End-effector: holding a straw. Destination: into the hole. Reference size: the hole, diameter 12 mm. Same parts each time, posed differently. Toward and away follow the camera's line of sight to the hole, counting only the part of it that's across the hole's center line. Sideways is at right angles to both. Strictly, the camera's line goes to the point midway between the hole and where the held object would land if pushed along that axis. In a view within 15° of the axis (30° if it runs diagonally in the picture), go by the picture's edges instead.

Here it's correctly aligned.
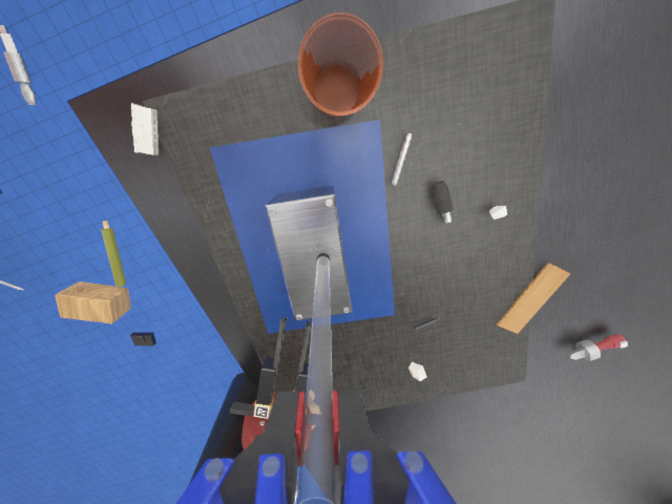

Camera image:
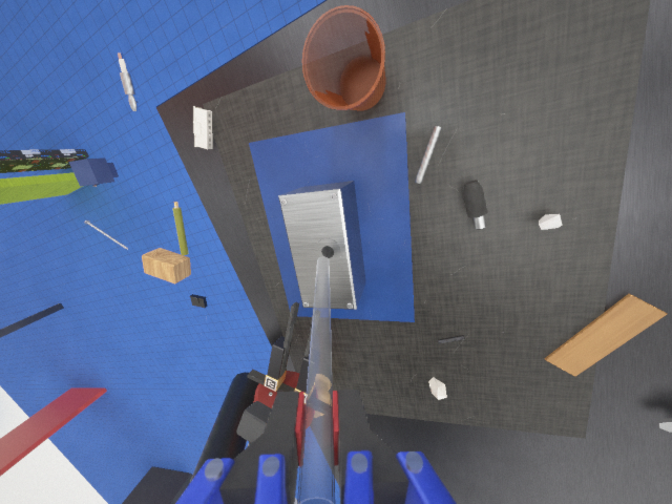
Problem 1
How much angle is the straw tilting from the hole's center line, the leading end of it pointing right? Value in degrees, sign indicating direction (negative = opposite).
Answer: -18
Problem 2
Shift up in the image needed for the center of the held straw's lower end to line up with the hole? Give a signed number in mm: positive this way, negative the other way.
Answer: 3.6
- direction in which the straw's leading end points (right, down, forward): [-0.03, -0.38, 0.93]

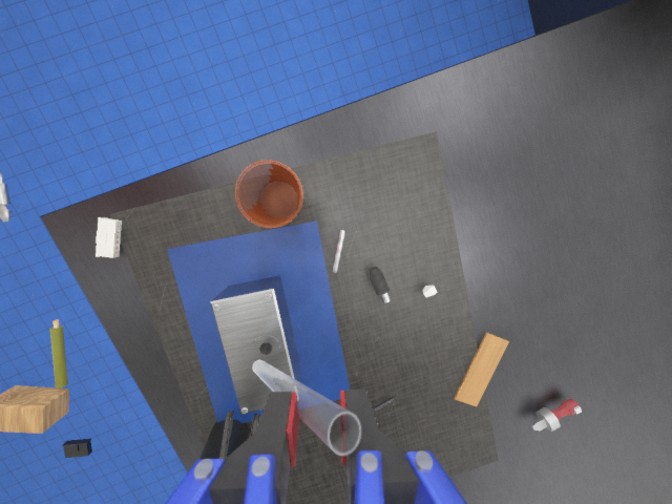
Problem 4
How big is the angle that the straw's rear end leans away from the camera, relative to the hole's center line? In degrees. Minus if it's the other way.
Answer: -29
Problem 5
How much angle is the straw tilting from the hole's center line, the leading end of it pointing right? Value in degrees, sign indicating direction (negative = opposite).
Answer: -10
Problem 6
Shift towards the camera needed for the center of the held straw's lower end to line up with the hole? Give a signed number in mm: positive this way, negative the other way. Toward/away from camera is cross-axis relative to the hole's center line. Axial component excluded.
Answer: 2.5
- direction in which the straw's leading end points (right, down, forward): [-0.41, 0.28, 0.87]

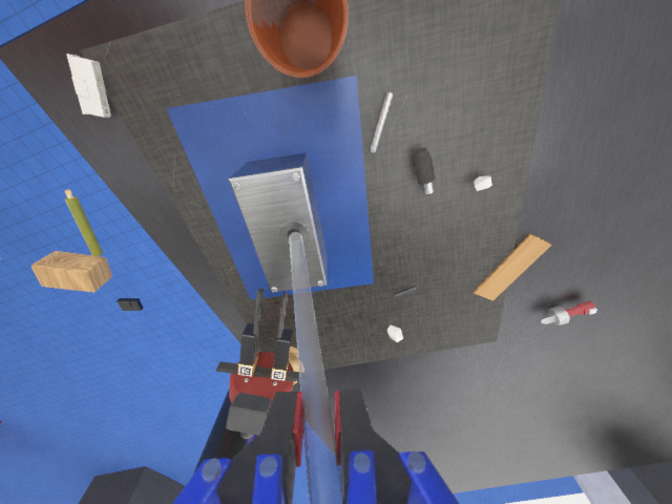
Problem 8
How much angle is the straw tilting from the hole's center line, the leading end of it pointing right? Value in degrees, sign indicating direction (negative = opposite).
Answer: -9
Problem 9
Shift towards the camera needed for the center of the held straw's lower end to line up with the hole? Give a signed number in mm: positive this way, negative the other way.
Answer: -4.8
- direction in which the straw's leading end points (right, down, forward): [-0.19, -0.53, 0.83]

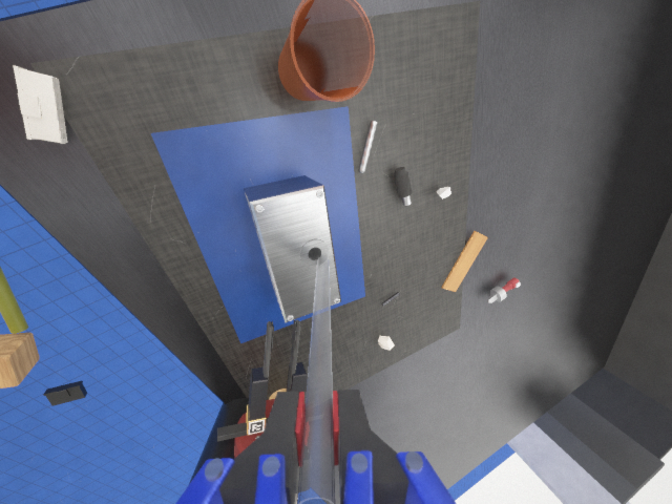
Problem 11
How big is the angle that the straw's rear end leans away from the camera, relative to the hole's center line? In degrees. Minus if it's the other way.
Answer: -14
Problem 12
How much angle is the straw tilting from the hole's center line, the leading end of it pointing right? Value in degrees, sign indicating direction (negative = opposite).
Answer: 16
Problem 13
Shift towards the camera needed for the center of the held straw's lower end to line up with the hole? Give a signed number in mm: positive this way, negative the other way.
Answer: 10.1
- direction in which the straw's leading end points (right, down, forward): [-0.03, -0.38, 0.93]

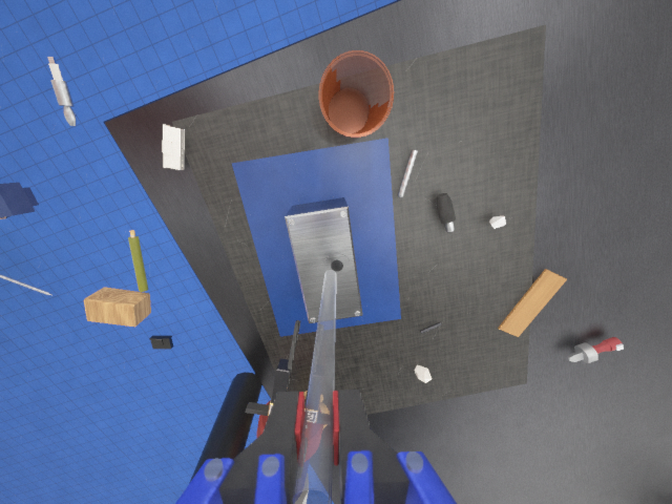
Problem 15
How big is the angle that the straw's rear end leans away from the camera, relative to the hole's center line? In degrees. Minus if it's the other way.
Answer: -4
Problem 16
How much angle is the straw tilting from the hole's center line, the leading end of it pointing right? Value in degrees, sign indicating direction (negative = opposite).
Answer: 2
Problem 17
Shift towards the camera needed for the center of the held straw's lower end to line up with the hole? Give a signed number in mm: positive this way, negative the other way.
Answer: -0.4
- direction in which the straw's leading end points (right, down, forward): [0.01, -0.29, 0.96]
